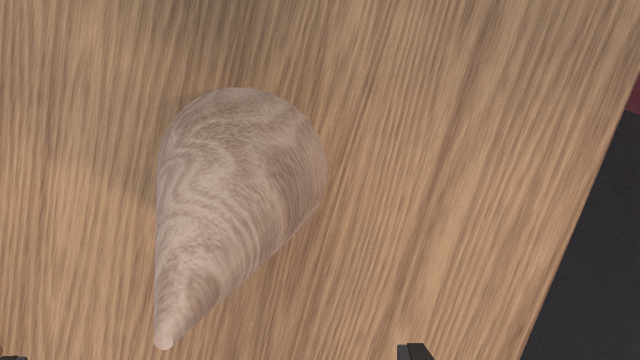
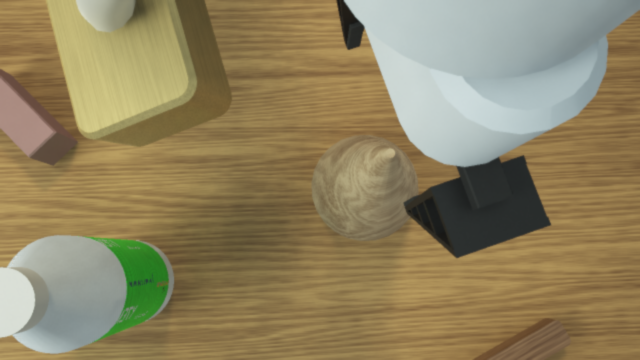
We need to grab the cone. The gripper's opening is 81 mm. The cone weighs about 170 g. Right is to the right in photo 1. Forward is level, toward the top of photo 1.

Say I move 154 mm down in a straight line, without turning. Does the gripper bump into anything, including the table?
Yes
